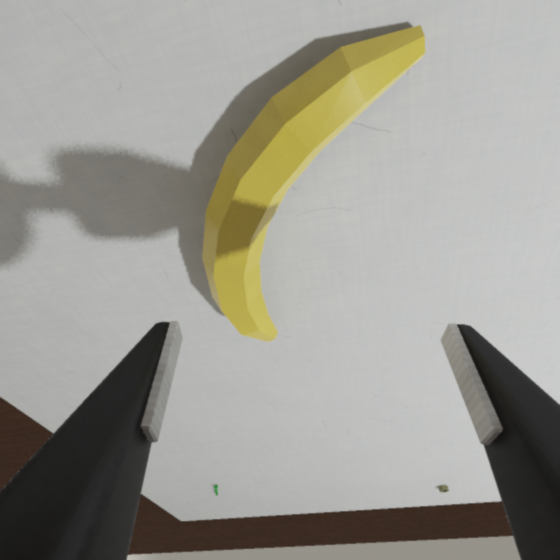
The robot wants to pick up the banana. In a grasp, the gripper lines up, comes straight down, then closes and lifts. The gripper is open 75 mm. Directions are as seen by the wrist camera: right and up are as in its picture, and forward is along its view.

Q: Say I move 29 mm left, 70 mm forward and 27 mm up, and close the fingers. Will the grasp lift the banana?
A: Yes
